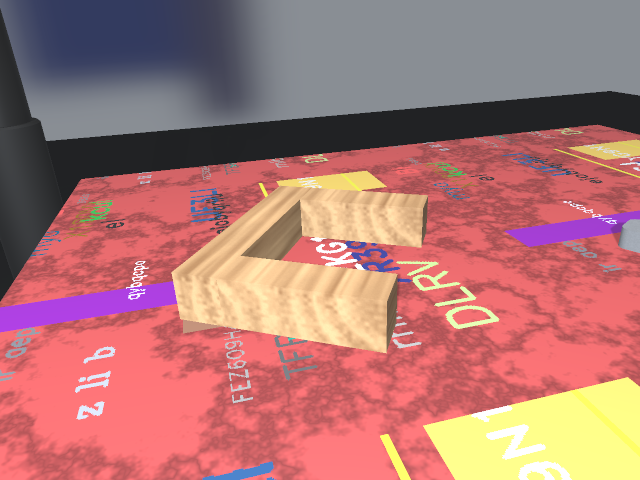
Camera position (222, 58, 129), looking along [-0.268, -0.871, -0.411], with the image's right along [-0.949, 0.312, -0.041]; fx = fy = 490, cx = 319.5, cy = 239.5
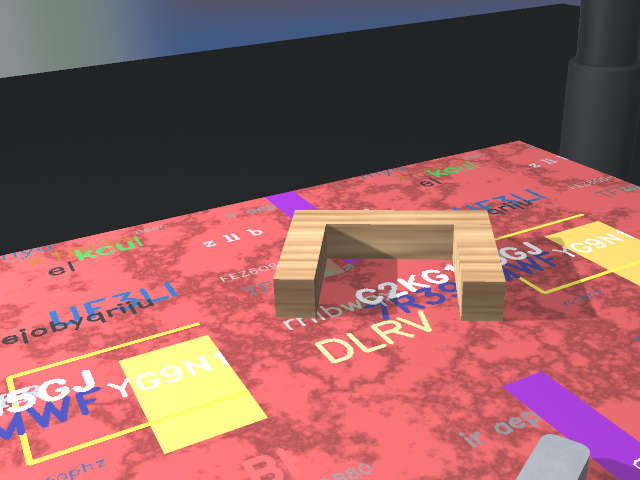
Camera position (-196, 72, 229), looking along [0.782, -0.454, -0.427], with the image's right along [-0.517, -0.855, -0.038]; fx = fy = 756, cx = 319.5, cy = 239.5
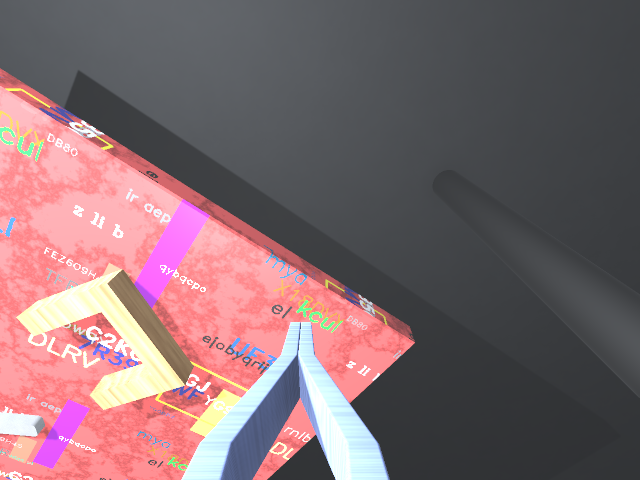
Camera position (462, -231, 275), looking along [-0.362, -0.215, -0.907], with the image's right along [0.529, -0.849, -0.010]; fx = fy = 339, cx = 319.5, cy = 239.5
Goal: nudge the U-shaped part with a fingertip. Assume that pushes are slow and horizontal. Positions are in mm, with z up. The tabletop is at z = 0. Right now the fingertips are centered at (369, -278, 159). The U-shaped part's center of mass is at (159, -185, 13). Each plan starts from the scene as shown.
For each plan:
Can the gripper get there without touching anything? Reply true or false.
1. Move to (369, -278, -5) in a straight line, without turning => false
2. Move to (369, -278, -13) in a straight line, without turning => false
